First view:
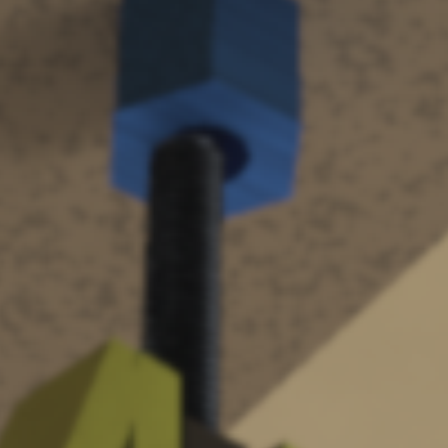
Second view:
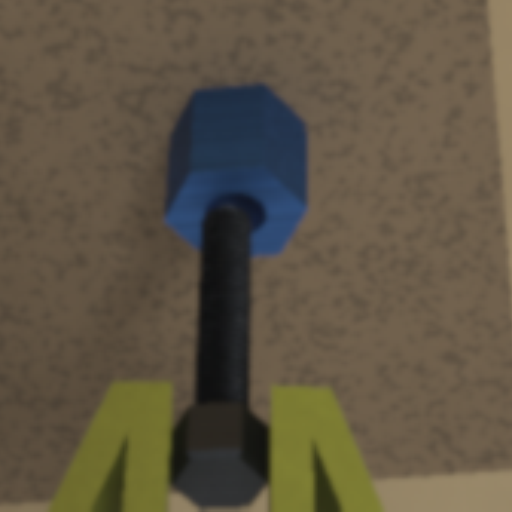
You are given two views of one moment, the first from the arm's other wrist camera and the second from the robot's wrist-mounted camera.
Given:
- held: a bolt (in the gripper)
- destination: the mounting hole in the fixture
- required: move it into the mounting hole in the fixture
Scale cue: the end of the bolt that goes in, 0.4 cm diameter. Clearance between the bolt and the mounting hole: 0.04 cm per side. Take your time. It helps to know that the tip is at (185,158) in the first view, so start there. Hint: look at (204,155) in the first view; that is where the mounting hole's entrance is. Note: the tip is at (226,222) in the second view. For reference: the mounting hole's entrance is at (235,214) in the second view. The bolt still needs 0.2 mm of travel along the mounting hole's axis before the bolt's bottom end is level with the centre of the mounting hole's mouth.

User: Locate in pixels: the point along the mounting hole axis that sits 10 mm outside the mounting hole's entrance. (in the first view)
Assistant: (201,311)
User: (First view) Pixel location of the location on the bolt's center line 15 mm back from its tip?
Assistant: (179,399)
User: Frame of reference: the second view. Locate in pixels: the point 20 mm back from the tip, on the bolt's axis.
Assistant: (220,450)
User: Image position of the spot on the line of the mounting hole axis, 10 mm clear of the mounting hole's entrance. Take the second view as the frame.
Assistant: (233,321)
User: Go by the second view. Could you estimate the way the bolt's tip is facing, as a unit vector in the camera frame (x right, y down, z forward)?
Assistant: [0.02, -0.57, 0.82]
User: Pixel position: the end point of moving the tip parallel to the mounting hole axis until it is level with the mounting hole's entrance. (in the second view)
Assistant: (226,220)
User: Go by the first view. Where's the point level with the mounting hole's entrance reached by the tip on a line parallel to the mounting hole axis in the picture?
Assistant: (186,156)
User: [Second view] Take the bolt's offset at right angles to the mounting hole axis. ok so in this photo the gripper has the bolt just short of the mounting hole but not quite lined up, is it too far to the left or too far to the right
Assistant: too far to the left
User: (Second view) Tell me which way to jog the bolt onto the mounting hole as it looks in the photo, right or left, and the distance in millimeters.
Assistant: Right, 0.7 millimeters
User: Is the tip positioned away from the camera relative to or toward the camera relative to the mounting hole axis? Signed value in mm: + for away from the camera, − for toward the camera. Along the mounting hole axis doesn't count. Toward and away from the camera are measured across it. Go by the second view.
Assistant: 0.7
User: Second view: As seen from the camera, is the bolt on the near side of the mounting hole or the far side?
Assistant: far
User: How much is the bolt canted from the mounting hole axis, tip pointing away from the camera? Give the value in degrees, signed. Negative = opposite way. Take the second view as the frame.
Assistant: 0.0
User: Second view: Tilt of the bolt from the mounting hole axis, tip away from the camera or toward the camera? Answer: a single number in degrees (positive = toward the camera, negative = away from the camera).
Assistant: 0.0
